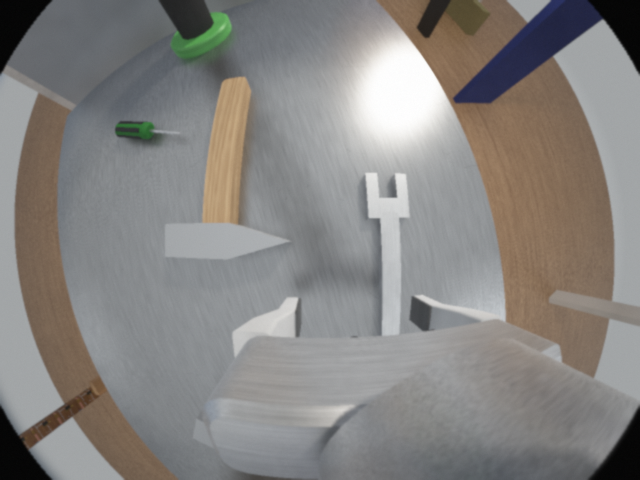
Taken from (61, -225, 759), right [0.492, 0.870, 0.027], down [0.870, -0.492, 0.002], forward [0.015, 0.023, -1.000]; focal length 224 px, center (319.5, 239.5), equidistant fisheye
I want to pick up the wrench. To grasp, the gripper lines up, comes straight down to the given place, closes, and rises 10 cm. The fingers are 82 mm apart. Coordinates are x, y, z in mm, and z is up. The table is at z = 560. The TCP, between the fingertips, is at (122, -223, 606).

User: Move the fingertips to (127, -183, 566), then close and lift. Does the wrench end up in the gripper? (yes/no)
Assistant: yes

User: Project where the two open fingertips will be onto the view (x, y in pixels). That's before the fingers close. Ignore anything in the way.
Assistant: (346, 279) and (428, 277)

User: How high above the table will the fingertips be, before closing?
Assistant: 6 mm

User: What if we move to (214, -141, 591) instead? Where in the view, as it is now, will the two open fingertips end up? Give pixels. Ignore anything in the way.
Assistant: (433, 338) and (494, 326)

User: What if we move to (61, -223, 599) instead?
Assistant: (260, 236) and (372, 238)

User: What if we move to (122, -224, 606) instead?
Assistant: (301, 311) and (409, 308)

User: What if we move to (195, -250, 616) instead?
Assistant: (319, 402) and (416, 392)

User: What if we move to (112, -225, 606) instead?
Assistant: (291, 301) and (402, 300)
